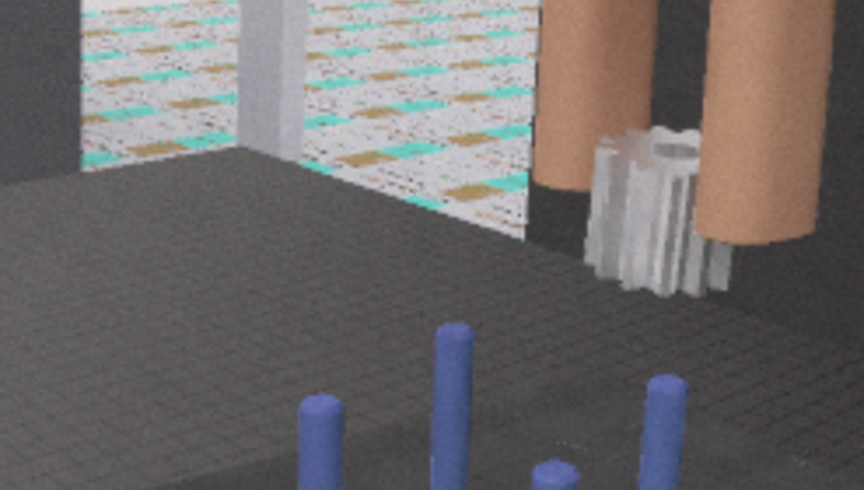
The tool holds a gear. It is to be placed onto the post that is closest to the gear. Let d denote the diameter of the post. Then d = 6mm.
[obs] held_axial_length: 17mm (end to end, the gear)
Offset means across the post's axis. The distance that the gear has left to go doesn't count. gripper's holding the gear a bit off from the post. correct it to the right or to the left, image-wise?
to the right

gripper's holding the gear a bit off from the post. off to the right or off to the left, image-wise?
to the left

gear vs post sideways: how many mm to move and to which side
2.4 mm, right

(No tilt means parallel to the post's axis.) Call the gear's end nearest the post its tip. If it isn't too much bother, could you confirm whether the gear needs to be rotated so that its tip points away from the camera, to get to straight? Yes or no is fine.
No

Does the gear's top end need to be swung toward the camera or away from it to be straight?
The top end needs to be swung away from the camera.
